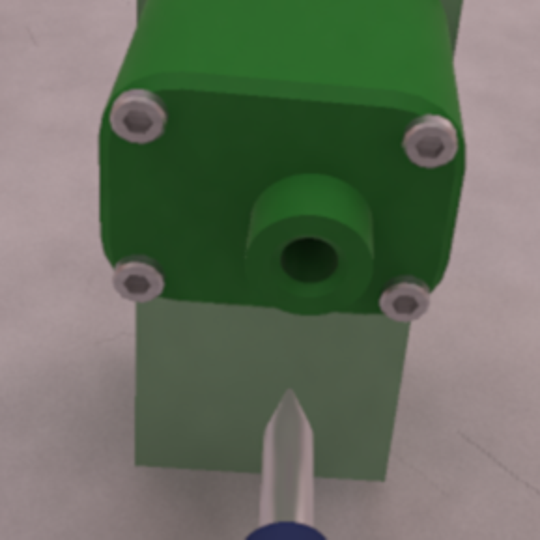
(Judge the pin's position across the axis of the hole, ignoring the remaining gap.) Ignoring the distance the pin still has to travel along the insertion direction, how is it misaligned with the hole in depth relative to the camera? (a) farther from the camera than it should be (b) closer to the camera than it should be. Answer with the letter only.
a
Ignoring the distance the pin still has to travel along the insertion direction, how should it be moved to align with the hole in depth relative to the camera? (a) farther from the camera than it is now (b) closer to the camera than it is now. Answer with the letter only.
b
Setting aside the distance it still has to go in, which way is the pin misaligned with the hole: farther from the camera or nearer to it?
Farther
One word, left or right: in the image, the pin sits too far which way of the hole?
left
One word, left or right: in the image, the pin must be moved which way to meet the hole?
right
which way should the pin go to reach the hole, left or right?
right
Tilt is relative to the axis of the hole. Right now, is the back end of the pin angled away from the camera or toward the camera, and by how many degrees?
Toward the camera, 9 degrees
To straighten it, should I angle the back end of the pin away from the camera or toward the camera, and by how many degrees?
Away from the camera, 9 degrees
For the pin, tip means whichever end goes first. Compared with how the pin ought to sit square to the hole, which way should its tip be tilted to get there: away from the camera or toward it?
Toward it
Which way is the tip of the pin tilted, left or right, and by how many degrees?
Left, 2 degrees
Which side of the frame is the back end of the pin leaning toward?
Right
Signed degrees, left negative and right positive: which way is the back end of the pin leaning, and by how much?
+2°
